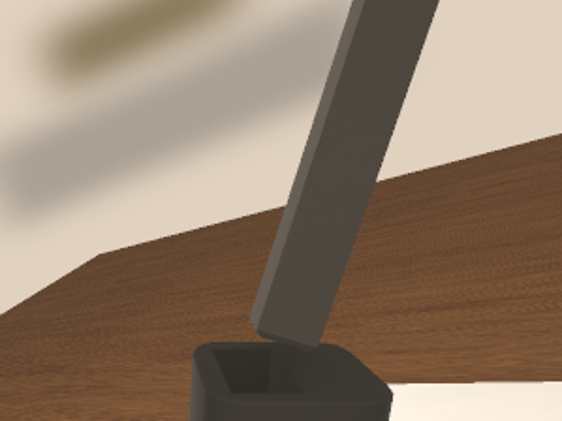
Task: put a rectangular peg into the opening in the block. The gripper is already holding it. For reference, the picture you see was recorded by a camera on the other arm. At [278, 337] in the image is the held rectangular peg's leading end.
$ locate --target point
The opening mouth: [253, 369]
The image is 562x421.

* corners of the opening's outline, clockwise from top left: [211, 348], [272, 348], [305, 393], [231, 393]
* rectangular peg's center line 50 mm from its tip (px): [364, 80]
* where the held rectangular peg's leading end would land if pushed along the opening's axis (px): [275, 362]

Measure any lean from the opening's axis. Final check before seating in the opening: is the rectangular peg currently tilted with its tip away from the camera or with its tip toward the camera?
It is tilted with its tip 13° toward the camera.

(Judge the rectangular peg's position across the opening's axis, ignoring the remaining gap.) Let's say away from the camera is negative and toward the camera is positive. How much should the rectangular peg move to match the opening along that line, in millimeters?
+5 mm

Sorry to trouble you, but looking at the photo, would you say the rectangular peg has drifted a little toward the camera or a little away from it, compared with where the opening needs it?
away

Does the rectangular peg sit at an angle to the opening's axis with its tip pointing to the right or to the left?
left

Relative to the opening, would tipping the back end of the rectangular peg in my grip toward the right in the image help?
No

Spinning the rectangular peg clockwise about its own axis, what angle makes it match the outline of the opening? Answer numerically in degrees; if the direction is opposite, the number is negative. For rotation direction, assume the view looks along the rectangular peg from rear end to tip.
-11

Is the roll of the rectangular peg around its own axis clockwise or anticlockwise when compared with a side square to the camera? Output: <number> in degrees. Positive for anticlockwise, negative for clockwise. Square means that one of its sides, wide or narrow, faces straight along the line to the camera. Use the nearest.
+9
